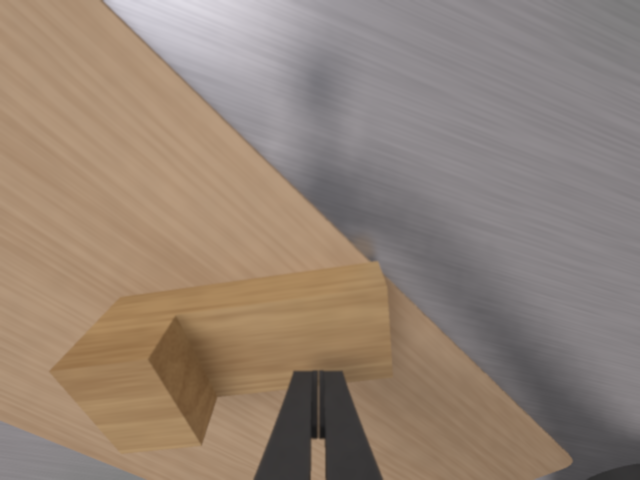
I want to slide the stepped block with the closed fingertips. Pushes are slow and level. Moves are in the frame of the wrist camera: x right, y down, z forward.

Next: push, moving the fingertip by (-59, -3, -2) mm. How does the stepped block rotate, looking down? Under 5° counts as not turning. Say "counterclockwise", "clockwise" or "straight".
straight

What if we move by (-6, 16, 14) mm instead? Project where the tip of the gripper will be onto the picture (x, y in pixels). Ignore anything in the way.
(304, 399)

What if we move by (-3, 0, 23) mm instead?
(310, 352)

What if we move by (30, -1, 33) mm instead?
(379, 342)

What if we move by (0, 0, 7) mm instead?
(318, 367)
